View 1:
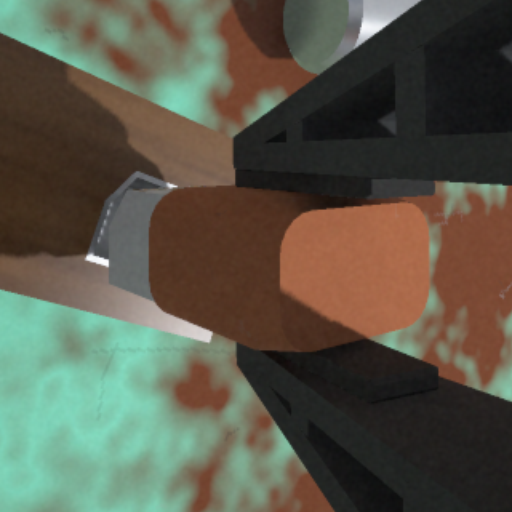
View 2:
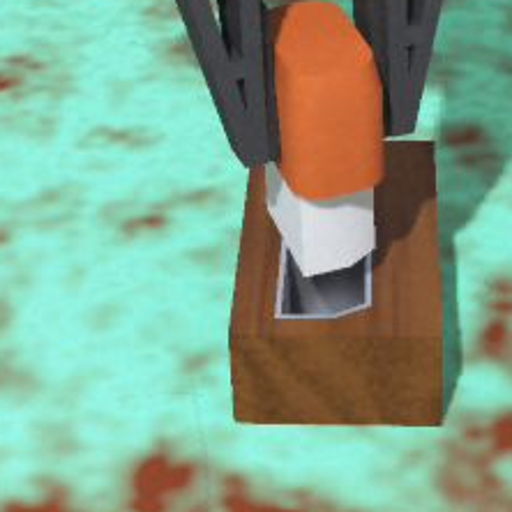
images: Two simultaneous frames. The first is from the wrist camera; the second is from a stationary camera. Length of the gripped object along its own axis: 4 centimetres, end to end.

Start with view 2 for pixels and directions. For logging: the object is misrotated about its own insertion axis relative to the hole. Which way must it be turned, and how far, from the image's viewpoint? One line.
clockwise 21.1 degrees

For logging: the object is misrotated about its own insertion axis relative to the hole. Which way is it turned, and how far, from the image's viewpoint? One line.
counterclockwise 21.1 degrees

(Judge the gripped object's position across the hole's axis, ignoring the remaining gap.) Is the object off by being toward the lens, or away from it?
Away from the lens, 2.9 mm.

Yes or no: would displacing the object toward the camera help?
Yes

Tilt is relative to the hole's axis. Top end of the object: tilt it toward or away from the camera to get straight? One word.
away

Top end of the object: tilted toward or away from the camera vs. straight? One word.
toward
